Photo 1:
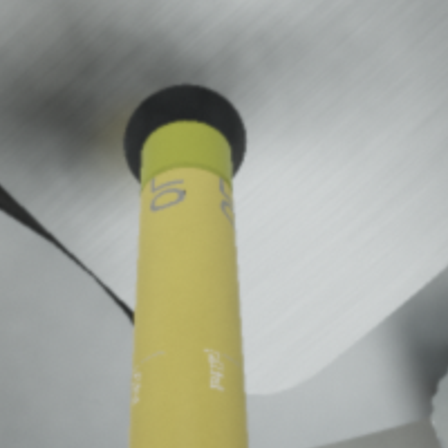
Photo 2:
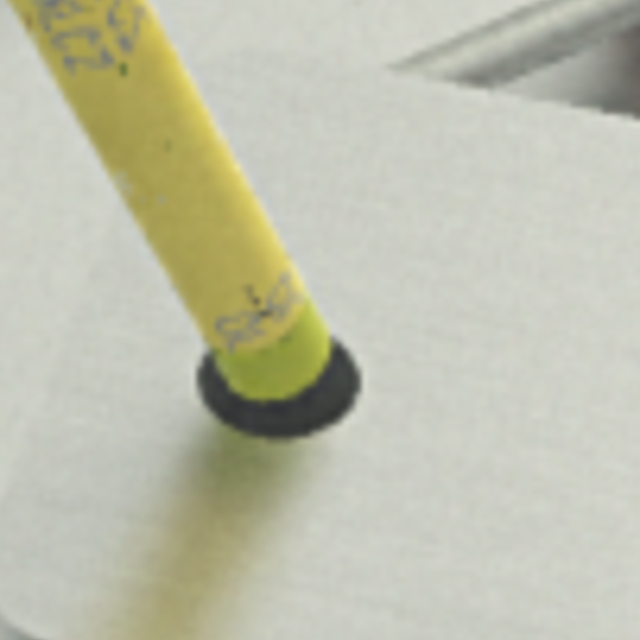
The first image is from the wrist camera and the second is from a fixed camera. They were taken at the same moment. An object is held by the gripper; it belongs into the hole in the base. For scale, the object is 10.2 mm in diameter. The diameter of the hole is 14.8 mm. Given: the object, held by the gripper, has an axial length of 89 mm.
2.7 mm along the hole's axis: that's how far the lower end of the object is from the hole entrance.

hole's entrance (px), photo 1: x=185, y=144
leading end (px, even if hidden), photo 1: x=186, y=150
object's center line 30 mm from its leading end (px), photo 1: x=188, y=359
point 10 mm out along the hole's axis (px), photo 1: x=191, y=172
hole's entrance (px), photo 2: x=278, y=380
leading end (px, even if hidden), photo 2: x=279, y=358
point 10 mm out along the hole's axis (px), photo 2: x=282, y=302
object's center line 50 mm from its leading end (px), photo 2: x=97, y=36
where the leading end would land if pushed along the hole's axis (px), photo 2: x=278, y=379
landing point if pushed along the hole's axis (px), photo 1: x=184, y=143
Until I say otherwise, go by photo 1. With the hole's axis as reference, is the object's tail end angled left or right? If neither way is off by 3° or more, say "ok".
left
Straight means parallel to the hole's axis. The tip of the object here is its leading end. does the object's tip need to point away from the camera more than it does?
yes
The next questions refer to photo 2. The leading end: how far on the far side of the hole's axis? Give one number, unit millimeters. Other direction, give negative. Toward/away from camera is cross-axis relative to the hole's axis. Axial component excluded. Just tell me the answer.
+0.1
